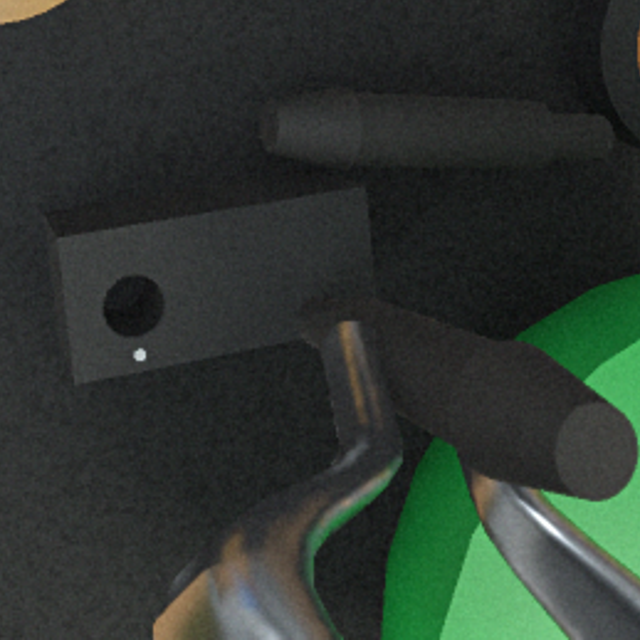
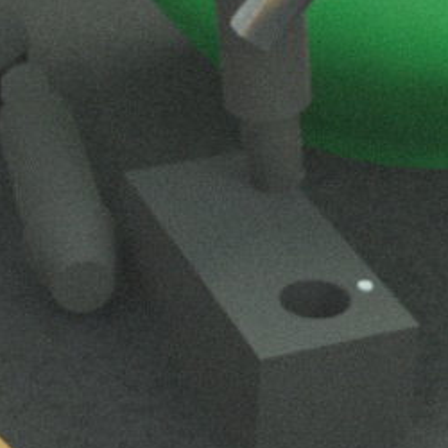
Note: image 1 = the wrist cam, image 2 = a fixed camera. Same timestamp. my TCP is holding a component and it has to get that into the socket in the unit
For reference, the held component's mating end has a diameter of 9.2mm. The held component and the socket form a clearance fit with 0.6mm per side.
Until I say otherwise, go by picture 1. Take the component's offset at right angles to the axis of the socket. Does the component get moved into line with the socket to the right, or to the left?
left
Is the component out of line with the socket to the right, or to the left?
right
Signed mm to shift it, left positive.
33.3 mm
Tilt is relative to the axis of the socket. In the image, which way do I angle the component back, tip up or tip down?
Tip up
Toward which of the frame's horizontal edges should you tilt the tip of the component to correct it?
Toward the top edge
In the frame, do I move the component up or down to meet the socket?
up
